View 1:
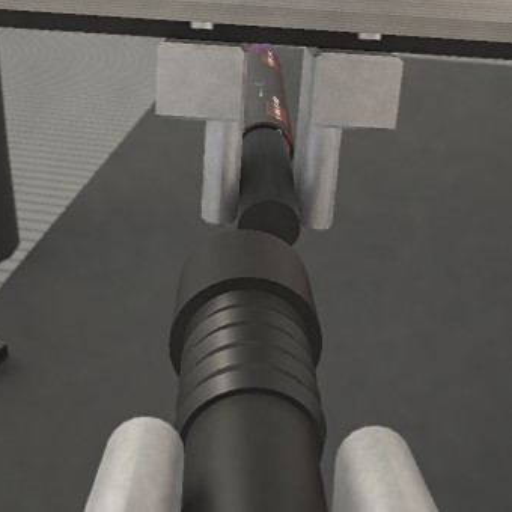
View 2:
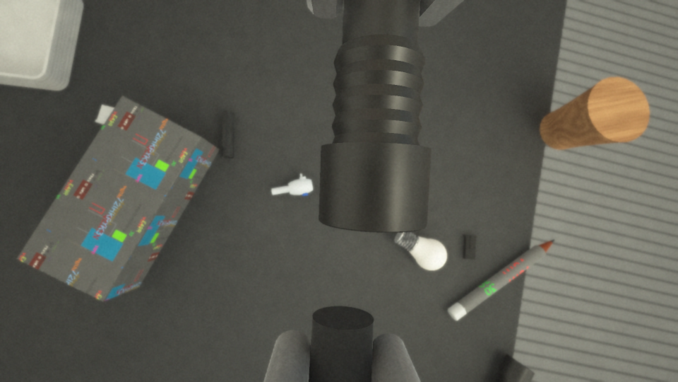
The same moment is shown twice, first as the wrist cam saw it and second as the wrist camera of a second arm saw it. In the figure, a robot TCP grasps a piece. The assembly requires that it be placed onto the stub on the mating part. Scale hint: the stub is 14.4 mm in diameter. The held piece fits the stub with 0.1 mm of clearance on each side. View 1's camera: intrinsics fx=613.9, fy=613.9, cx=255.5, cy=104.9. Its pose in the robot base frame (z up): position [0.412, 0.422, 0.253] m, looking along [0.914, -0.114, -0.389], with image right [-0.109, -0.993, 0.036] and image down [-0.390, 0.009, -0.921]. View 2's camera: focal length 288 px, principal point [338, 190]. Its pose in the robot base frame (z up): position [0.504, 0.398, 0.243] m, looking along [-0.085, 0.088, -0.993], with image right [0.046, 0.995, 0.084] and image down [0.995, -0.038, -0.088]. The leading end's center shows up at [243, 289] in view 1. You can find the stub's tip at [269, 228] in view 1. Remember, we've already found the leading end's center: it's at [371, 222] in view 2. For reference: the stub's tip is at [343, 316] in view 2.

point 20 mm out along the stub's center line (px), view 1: [272, 283]
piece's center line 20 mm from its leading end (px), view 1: [246, 355]
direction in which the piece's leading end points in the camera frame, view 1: [-0.04, -0.25, 0.97]
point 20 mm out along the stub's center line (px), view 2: [347, 230]
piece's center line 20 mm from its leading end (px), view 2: [375, 137]
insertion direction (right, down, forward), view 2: [-0.05, 1.00, -0.06]
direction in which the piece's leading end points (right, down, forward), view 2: [-0.04, 1.00, 0.06]
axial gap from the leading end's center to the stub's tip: 22.3 mm
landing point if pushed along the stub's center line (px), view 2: [367, 317]
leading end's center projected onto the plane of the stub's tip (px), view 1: [243, 226]
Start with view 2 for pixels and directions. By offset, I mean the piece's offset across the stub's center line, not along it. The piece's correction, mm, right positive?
-5.7 mm
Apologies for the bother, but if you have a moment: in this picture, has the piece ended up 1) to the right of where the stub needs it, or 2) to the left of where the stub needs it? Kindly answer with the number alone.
1
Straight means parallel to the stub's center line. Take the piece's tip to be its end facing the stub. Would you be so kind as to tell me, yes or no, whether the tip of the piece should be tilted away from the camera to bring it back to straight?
No
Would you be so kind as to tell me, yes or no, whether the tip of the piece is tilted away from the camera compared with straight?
Yes
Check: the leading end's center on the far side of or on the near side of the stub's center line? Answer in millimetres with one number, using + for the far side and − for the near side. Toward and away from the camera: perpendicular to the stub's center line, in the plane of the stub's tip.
0.6
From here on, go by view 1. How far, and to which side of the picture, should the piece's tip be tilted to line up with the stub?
2° to the right
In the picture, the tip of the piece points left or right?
left
